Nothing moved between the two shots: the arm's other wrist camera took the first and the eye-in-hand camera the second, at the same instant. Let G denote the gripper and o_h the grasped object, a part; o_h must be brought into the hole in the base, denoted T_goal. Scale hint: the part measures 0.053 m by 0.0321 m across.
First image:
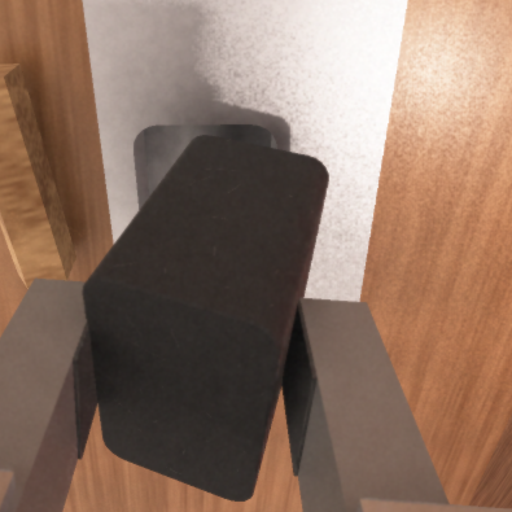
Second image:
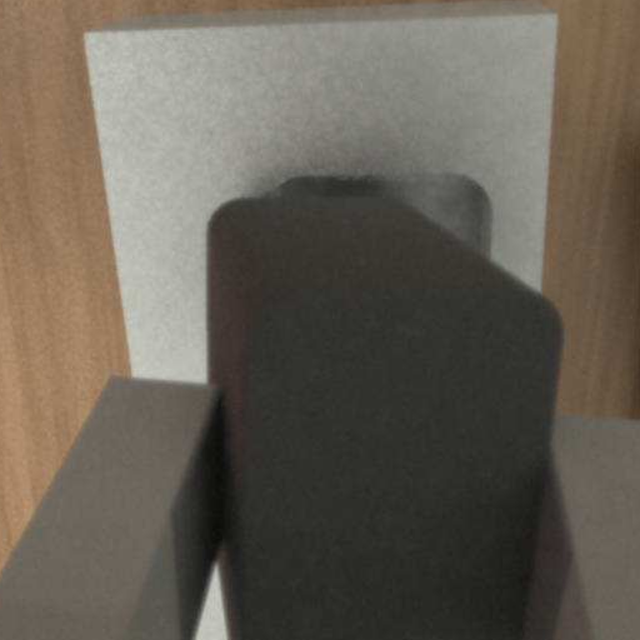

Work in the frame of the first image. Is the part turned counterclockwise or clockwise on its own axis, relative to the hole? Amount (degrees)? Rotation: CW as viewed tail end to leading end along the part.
5° clockwise
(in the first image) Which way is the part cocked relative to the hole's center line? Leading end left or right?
right
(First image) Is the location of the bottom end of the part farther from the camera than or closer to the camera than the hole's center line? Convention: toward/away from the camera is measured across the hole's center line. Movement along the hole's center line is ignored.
closer
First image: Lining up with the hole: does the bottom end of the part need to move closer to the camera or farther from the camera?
farther
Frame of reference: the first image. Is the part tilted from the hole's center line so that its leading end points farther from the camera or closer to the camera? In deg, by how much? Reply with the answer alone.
5° closer
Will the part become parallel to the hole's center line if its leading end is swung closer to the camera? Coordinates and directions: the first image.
no
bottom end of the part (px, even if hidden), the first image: (247, 238)
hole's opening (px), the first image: (206, 225)
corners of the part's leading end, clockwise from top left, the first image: (189, 131), (331, 160), (296, 327), (185, 295)
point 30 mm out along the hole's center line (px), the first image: (200, 303)
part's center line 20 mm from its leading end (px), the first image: (222, 295)
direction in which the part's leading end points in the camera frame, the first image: [0.33, -0.55, 0.77]
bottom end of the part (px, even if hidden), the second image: (310, 365)
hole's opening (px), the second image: (379, 341)
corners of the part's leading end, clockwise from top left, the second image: (208, 200), (419, 198), (398, 507), (210, 521)
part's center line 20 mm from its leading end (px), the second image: (338, 422)
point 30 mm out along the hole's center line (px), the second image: (371, 445)
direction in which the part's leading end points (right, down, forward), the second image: [-0.18, -0.29, 0.94]
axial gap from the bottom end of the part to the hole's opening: 7 mm
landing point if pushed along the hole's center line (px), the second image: (315, 345)
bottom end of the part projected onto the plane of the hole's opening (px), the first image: (246, 222)
